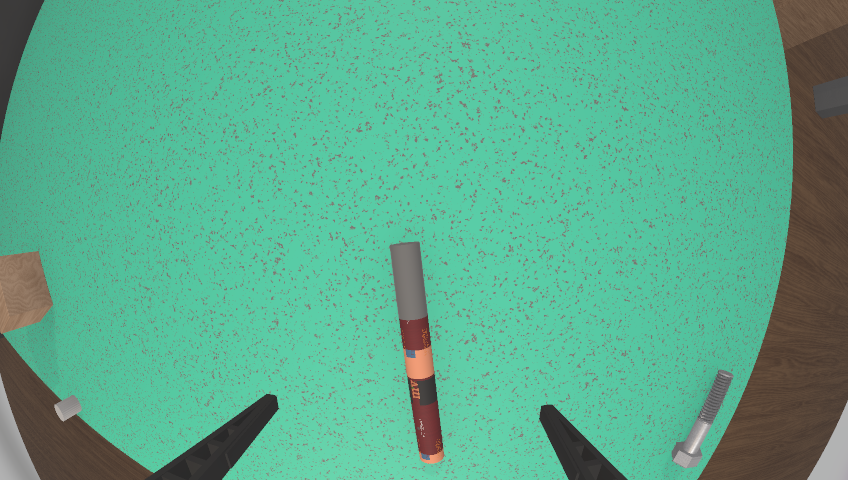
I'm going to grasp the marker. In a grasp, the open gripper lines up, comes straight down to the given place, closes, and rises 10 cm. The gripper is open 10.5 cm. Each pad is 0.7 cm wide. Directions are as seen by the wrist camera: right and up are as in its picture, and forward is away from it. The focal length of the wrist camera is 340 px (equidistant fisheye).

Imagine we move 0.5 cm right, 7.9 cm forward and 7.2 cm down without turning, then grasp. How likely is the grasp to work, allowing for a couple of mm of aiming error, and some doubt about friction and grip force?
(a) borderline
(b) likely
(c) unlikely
b

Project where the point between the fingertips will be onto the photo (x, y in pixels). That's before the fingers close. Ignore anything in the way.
(421, 448)
